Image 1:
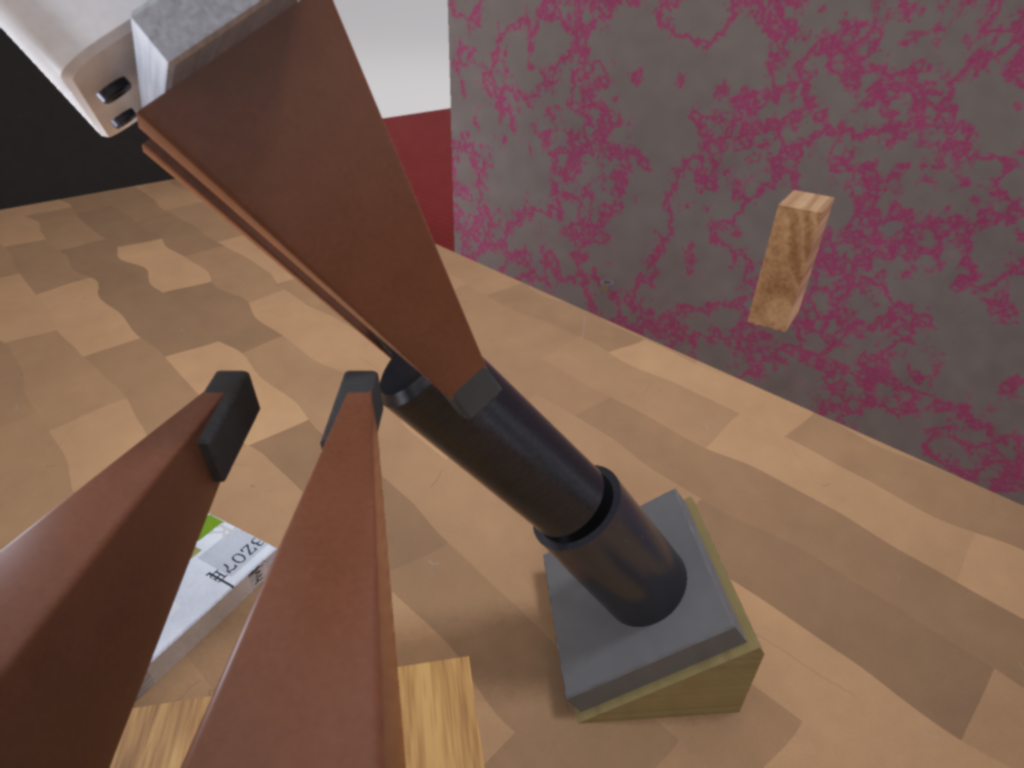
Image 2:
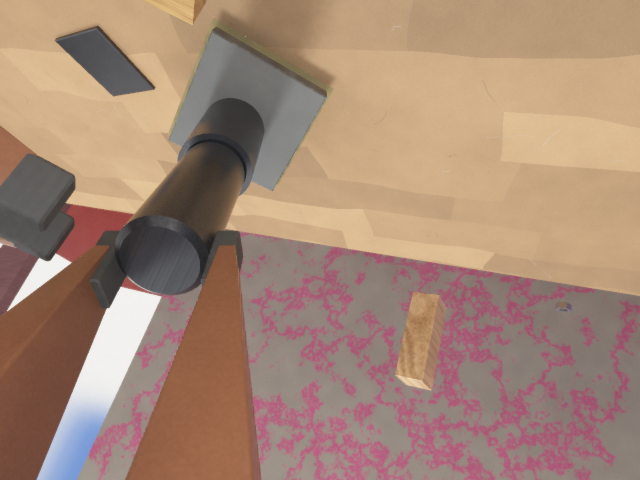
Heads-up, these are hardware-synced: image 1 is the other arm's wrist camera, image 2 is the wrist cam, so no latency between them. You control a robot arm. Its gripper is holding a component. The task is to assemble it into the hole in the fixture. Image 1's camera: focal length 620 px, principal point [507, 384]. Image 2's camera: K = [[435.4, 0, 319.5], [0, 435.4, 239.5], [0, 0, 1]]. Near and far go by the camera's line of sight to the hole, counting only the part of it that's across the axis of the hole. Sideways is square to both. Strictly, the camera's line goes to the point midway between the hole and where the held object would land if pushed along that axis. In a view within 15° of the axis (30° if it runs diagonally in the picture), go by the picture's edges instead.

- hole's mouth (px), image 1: [575, 505]
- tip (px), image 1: [571, 501]
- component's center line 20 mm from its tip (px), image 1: [529, 464]
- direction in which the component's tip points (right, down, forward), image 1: [0.62, 0.60, 0.52]
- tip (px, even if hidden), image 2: [214, 171]
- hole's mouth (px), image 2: [215, 169]
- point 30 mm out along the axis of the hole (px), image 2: [197, 207]
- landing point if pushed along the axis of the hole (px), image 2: [215, 169]
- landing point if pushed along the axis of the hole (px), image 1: [575, 505]

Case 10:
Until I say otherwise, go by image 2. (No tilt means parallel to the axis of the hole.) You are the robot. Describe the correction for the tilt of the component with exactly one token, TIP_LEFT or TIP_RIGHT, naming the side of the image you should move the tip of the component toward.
TIP_LEFT

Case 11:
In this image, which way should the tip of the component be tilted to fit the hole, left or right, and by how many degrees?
Left, 2 degrees

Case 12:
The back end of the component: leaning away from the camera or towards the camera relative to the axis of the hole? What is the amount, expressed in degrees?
5° towards

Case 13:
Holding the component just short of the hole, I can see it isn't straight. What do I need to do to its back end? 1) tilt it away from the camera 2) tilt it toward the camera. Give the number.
1

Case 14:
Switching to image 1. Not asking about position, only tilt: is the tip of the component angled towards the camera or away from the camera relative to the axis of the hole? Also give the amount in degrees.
1° away

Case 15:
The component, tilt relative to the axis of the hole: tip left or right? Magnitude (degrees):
5° right
